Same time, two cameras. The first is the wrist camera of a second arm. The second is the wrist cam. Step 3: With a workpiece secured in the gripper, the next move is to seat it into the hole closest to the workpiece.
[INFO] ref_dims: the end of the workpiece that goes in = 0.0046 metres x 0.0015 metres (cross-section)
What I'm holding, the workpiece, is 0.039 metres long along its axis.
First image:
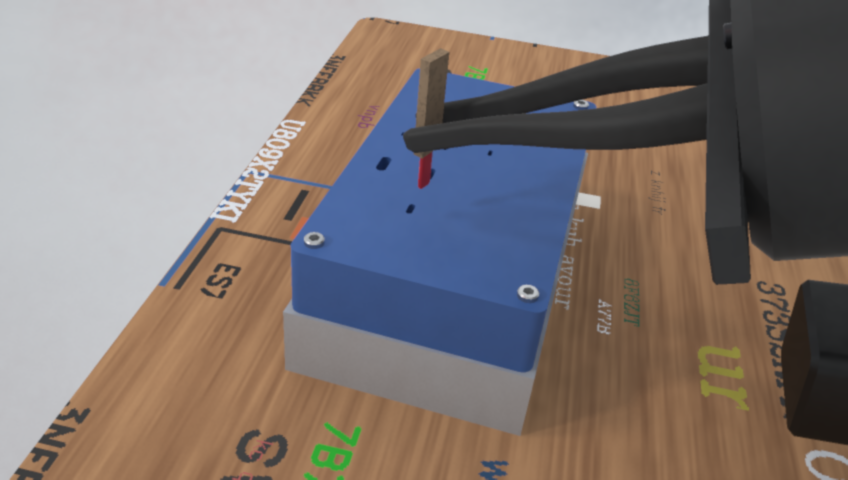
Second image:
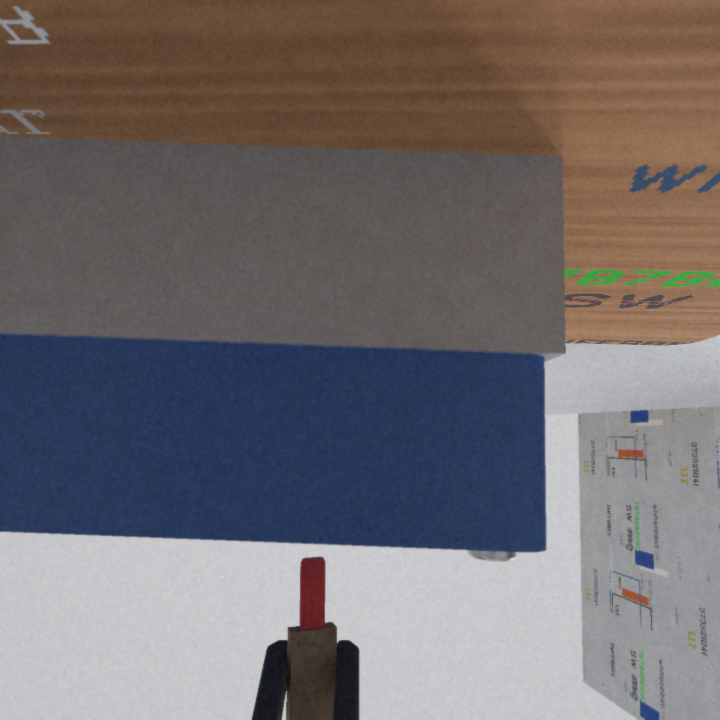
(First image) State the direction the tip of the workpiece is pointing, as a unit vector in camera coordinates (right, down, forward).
[-0.07, 0.77, 0.64]
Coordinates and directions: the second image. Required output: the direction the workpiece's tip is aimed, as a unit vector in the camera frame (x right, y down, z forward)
[0.00, -0.99, 0.14]
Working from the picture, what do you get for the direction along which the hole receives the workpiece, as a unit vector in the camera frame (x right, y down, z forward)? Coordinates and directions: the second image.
[0.04, -0.99, 0.14]
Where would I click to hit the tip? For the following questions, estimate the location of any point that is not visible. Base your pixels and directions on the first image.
(423, 185)
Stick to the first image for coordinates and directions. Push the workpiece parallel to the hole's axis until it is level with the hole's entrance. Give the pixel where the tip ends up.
(420, 214)
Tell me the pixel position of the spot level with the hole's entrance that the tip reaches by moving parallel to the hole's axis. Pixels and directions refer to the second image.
(315, 500)
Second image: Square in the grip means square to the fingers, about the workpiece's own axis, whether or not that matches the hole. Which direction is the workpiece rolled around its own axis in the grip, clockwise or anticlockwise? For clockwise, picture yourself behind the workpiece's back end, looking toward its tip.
Clockwise
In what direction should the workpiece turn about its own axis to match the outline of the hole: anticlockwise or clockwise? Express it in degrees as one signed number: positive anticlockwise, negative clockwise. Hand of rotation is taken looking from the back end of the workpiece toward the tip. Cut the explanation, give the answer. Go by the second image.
21
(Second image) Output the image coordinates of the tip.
(313, 557)
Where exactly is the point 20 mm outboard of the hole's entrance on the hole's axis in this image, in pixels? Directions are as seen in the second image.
(303, 611)
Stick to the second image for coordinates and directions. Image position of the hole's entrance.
(309, 498)
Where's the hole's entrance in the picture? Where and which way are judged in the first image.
(410, 208)
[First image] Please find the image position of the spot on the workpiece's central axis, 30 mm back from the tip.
(432, 88)
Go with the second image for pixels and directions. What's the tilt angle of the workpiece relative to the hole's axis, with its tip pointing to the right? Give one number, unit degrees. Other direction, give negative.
-2
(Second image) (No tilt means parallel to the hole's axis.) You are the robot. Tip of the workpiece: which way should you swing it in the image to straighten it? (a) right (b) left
a
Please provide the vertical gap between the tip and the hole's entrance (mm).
9.9 mm
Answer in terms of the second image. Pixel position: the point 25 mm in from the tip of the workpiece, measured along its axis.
(311, 710)
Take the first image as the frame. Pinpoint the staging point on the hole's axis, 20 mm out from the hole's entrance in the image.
(416, 148)
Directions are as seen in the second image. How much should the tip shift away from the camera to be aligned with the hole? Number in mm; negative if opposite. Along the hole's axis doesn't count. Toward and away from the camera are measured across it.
3.6
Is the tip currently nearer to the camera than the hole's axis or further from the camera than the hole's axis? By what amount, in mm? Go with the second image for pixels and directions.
Nearer, 3.6 mm
